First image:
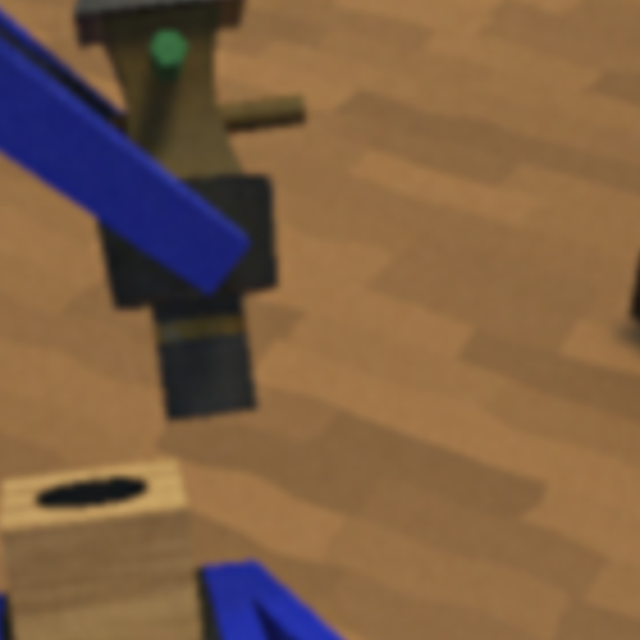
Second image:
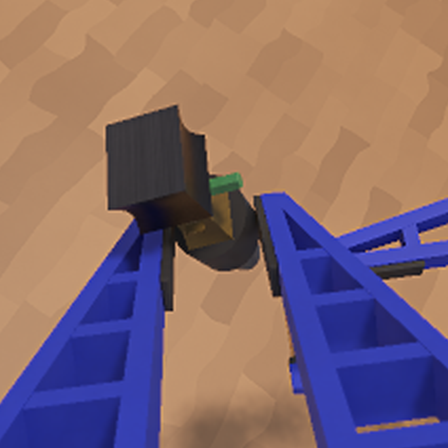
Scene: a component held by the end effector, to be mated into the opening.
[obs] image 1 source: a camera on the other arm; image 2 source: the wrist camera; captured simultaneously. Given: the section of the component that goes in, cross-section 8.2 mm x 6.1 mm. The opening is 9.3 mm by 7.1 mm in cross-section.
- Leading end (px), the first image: (212, 416)
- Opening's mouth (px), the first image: (91, 493)
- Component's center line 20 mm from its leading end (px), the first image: (182, 190)
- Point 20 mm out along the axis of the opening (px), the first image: (60, 249)
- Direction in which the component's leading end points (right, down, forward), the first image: [0.13, 0.99, -0.06]
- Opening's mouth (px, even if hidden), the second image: (321, 298)
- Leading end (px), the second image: (245, 251)
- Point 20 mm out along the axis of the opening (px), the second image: (327, 260)
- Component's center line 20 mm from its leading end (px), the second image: (207, 215)
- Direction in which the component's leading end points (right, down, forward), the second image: [0.36, 0.49, 0.80]
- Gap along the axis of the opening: 1.1 mm
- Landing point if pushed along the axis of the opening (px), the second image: (246, 253)
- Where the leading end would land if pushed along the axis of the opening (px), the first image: (213, 427)
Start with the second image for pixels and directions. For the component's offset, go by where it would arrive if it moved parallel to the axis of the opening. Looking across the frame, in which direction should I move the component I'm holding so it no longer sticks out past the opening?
To the right.
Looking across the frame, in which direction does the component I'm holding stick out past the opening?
To the left.
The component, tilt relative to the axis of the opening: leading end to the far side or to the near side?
Far side
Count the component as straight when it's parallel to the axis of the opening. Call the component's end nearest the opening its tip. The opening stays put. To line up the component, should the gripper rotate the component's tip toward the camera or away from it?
Rotate the tip 4° toward the camera.
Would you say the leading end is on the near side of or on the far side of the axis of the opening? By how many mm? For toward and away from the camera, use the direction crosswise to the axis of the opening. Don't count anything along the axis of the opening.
8.6 mm to the far side
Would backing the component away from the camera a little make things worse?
Yes
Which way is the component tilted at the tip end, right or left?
Right
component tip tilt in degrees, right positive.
18
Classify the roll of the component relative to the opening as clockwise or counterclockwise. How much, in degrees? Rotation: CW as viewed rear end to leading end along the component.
1° clockwise
